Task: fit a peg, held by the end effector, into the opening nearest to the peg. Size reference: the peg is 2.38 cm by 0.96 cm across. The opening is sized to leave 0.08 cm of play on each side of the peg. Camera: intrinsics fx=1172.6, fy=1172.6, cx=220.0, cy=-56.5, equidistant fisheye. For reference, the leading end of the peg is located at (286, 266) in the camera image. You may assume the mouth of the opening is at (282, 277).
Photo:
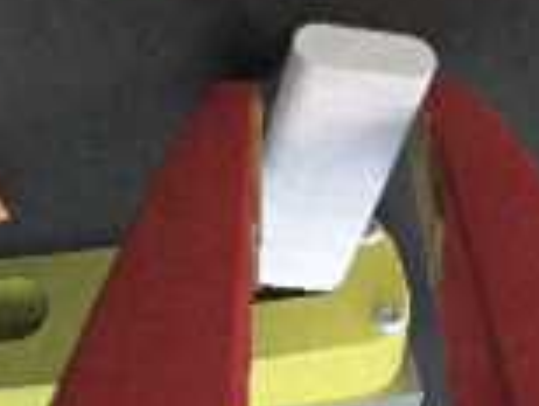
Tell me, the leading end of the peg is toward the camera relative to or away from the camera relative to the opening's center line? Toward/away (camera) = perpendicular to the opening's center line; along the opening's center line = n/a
Toward
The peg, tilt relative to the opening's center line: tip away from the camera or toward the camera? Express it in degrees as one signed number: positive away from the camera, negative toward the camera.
-1.1
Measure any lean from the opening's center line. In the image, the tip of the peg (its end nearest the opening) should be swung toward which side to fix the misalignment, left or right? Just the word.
right
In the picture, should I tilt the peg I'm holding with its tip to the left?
No
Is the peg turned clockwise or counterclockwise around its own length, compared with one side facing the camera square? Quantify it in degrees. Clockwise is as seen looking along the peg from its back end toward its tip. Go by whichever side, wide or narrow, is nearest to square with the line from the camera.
Counterclockwise, 17.5 degrees
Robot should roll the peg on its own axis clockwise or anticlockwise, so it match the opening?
anticlockwise
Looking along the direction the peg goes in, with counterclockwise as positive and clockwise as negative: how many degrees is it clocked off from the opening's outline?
-8.9°
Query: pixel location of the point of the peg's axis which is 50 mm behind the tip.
(346, 104)
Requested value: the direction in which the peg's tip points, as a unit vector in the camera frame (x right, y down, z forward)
[-0.17, 0.75, 0.64]
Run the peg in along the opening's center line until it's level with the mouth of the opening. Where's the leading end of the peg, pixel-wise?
(286, 291)
